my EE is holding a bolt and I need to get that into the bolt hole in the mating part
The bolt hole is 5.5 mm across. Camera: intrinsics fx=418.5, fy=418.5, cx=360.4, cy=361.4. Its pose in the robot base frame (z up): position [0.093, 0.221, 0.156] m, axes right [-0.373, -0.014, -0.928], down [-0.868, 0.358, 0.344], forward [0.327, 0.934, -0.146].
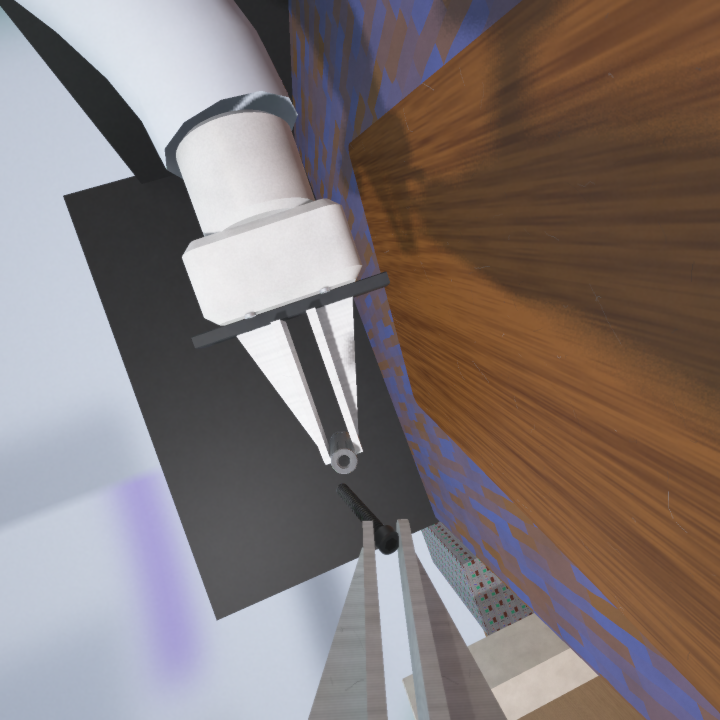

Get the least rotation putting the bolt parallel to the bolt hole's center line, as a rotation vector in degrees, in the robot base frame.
[-16, 10, 11]
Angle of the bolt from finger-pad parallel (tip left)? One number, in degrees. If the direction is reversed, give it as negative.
25
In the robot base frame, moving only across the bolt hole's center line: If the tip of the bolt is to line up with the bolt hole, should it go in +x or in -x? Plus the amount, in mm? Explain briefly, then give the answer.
Move right ≈ 2.6 mm, along [-0.23, 0.01, -0.97]
Move away from the camera ≈ -0.6 mm, along [-0.85, 0.48, 0.21]
x: 2.6 × -0.23 + -0.6 × -0.85 = -0.1 mm
Final answer: -x, 0.1 mm
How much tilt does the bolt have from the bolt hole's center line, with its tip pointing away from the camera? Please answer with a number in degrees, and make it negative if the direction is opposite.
-7
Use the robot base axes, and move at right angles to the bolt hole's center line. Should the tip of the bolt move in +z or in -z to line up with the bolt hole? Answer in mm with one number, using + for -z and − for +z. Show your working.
Move right ≈ 2.6 mm, along [-0.23, 0.01, -0.97]
Move away from the camera ≈ -0.6 mm, along [-0.85, 0.48, 0.21]
z: 2.6 × -0.97 + -0.6 × 0.21 = -2.6 mm
Final answer: 2.6
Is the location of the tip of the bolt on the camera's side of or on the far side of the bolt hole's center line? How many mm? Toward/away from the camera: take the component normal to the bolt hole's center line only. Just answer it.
Far side, 0.6 mm
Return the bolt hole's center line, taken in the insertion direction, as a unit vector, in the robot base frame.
[0.47, 0.88, -0.10]
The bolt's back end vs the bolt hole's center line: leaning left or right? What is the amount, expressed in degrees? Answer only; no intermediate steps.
Right, 20 degrees
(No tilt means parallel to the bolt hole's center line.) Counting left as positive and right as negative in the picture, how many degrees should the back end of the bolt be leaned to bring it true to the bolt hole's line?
20°
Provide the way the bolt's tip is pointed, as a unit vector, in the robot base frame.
[0.61, 0.76, 0.22]
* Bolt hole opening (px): (344, 461)
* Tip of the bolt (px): (341, 488)
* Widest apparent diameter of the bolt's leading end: 13 px
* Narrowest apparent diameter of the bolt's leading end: 10 px
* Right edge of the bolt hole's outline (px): (350, 460)
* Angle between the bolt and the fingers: 27 degrees
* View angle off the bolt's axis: 37 degrees
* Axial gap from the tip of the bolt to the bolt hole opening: 27.1 mm
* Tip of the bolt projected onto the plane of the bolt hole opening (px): (338, 463)
